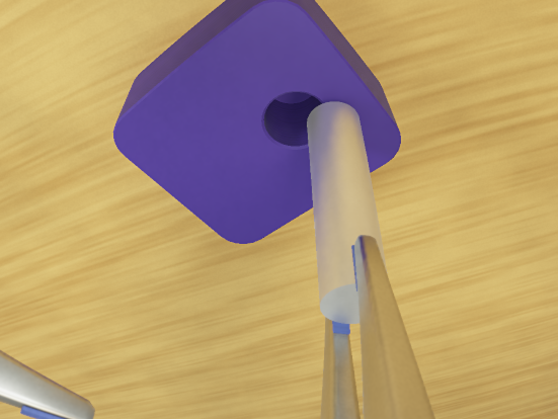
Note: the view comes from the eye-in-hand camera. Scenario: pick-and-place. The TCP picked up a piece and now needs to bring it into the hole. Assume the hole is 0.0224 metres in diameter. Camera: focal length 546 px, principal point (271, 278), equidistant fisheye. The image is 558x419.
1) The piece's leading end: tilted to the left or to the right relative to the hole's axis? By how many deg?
right, 2°

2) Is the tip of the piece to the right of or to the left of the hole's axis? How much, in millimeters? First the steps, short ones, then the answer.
Leading end at (333, 123), hole at (295, 121)
Gap along the axis ≈ 2.4 mm
Pushed straight in, it lands at (332, 119)
Its miss has a component of 36.5 px to the right
Scale that way ≈ 2.84 px/mm
Offset = 36.5 / 2.84 = 12.9 mm
Answer: right, 12.9 mm

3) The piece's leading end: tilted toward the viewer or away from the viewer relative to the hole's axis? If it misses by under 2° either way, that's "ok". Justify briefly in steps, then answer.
If it were straight, the piece would be seen about 31° from end-on
It's seen about 37° from end-on
Its back end leans 37 - 31 = 6° away from the viewer, so its leading end points toward the viewer
Answer: toward
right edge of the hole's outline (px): (327, 116)
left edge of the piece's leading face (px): (307, 126)
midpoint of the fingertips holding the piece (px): (348, 269)
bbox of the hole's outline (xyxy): [264, 93, 327, 147]
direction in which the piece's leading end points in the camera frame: [0.00, -0.80, 0.60]
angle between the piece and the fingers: 0°
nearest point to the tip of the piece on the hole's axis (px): (296, 124)
